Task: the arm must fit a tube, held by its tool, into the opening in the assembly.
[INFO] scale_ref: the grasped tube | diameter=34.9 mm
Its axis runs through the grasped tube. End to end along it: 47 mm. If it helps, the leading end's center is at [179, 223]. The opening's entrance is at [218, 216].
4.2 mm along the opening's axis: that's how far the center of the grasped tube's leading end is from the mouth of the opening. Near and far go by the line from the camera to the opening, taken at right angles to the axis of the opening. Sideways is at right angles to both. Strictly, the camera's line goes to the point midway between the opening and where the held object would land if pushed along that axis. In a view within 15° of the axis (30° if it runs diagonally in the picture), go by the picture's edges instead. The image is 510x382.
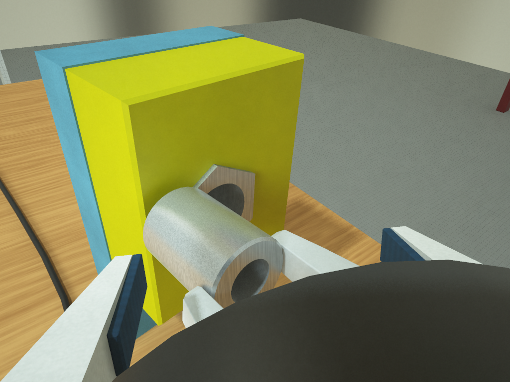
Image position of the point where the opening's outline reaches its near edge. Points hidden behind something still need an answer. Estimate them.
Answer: [199, 201]
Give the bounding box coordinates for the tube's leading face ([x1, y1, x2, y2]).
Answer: [143, 186, 211, 258]
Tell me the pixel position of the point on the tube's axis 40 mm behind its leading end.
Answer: [238, 270]
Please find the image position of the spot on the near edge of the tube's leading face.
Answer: [153, 205]
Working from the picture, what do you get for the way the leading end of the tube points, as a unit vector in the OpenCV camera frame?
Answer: [-0.67, -0.38, 0.64]
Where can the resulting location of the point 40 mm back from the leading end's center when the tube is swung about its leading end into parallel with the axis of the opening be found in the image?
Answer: [243, 273]
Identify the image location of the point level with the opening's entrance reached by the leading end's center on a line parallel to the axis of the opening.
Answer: [174, 219]
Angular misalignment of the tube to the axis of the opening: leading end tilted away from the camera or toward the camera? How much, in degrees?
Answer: Away, 6°
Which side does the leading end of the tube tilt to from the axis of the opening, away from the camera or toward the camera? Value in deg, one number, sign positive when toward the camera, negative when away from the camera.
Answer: -6
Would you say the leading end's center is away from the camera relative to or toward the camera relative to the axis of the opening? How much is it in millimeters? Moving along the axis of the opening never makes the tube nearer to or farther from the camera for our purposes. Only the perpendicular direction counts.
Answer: Toward, 25 mm
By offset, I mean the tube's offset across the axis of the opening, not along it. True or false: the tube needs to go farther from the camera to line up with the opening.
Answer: True
